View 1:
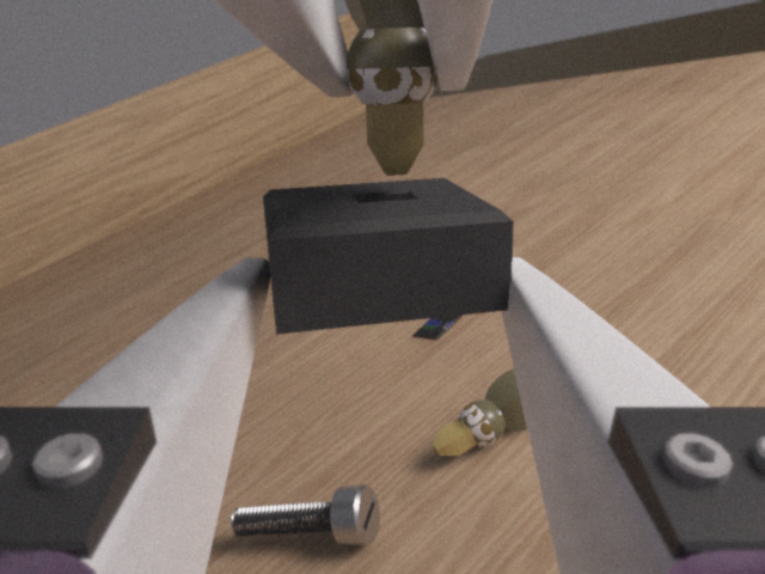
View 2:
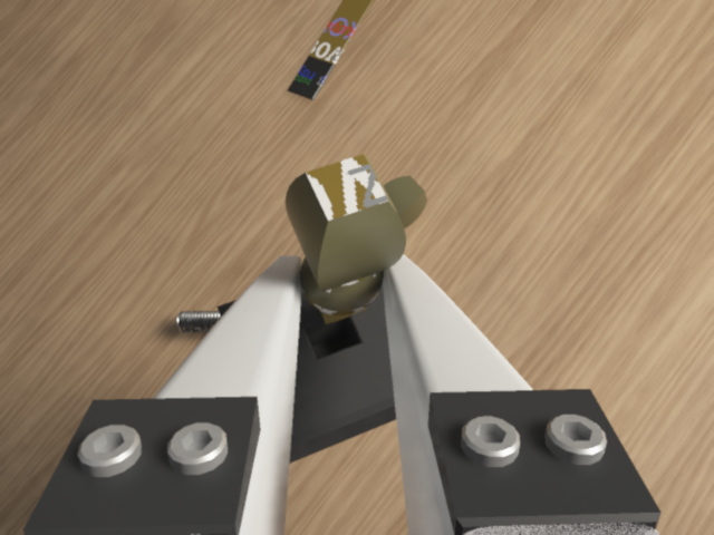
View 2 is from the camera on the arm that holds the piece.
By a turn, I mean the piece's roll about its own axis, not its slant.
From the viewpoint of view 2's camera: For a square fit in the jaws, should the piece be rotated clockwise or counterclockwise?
Clockwise

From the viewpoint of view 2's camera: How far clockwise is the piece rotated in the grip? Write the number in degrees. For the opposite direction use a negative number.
-21
